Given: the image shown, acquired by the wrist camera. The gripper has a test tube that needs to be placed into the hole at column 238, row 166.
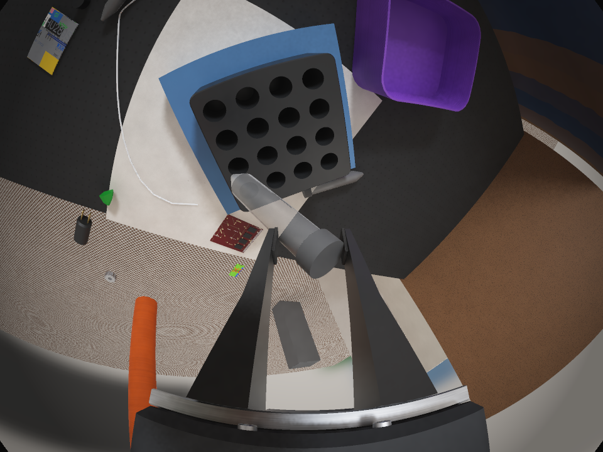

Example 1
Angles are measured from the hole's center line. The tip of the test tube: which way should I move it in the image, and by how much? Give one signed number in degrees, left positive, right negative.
-22°

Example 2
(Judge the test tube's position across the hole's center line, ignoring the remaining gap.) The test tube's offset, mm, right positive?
-5 mm

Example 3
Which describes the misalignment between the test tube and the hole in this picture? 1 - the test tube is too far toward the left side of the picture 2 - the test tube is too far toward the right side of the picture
1

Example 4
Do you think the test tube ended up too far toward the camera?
Yes
